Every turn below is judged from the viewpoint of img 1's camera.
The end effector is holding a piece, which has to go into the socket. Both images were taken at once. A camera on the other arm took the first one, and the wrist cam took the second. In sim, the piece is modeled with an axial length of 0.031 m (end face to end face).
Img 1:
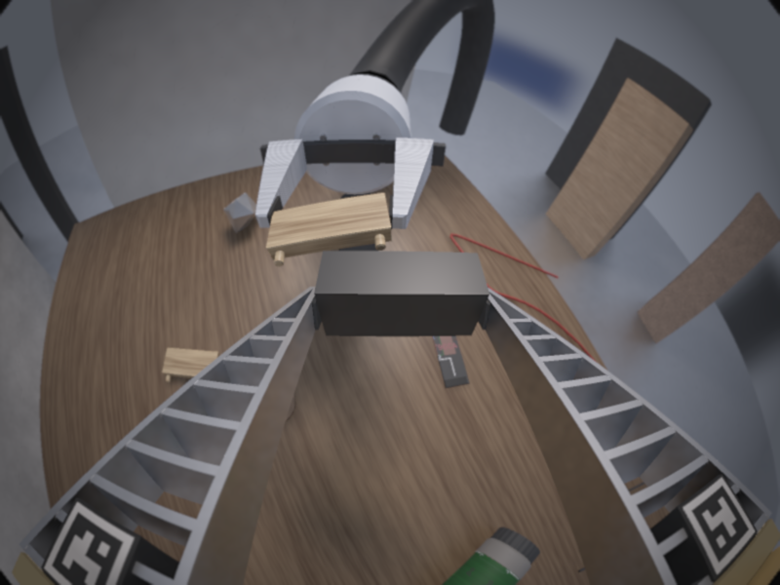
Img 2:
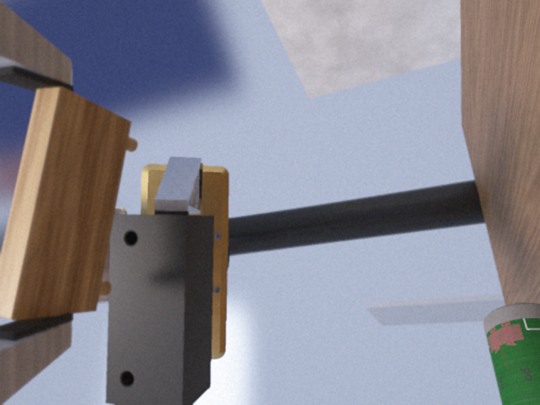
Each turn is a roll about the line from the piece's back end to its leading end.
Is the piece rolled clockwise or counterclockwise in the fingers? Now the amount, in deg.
counterclockwise, 4.7°

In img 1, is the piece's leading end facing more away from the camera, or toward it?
toward

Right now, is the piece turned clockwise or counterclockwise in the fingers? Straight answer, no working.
counterclockwise
